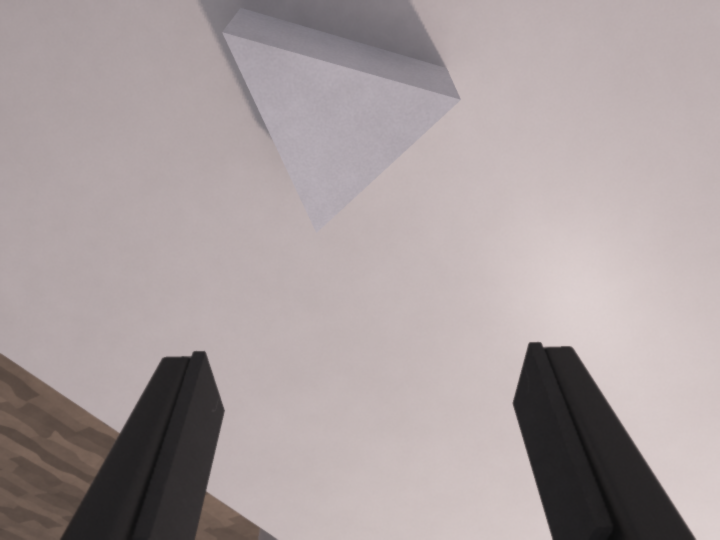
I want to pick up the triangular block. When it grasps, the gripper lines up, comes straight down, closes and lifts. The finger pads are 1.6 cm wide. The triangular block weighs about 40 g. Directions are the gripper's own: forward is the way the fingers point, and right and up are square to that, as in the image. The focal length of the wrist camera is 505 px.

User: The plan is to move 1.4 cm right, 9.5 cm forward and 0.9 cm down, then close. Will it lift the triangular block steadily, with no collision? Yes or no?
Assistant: No

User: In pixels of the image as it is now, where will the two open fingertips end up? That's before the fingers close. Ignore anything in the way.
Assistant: (325, 167) and (483, 163)

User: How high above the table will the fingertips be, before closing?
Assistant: 1.0 cm
